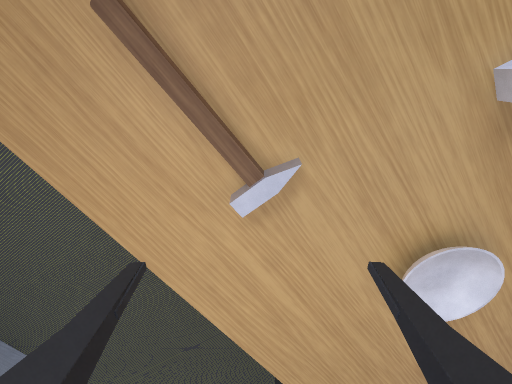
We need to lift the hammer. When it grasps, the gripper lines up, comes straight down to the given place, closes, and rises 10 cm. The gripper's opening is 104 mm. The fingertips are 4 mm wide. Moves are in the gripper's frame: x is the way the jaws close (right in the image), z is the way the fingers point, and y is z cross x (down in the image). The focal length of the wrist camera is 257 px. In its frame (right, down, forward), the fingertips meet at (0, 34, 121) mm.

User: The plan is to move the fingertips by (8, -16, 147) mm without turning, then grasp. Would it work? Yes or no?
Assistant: Yes

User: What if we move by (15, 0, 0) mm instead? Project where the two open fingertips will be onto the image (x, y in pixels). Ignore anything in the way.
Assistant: (178, 265) and (399, 264)

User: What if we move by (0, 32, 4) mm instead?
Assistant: (160, 305) and (354, 305)
